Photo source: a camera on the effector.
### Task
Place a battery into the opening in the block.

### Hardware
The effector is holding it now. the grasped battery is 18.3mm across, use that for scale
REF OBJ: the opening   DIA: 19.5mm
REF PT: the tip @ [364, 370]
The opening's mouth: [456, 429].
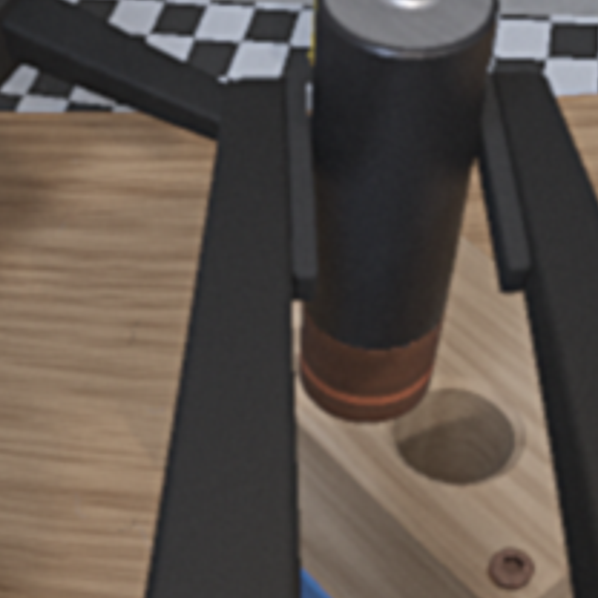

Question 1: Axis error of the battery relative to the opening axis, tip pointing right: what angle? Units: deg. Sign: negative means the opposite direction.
2

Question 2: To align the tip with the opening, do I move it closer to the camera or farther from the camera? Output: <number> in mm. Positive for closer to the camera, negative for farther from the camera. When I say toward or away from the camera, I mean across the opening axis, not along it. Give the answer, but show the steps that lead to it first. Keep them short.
Tip at [364, 370], opening at [456, 429]
Gap along the axis ≈ 23.1 mm
Pushed straight in, it lands at [344, 463]
Its miss has a component of 58.4 px closer to the camera
Scale that way ≈ 5.08 px/mm
Offset = 58.4 / 5.08 = 11.5 mm
Answer: -11.5

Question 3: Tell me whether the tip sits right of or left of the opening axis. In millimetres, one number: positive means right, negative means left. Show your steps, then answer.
Tip at [364, 370], opening at [456, 429]
Gap along the axis ≈ 23.1 mm
Pushed straight in, it lands at [344, 463]
Its miss has a component of 98.3 px left
Scale that way ≈ 6.54 px/mm
Offset = 98.3 / 6.54 = 15.0 mm
Answer: -15.0

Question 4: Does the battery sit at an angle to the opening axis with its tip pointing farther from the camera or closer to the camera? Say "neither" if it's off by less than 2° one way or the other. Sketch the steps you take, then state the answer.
Tip at [364, 370]
50 mm back along its center line: [396, 106]
If it were straight, that would be at [420, 77]
The difference has a component of 30.1 px closer to the camera
At about 5.42 px/mm, that's 30.1 / 5.42 = 5.6 mm
Its back end leans asin(5.6 / 50) = 6° that way, so its tip points farther from the camera
Answer: Farther

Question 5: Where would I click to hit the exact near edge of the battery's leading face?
[348, 424]

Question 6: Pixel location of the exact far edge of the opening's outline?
[465, 384]

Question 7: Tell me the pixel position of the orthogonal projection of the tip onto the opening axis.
[485, 334]

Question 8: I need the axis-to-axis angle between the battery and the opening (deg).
7
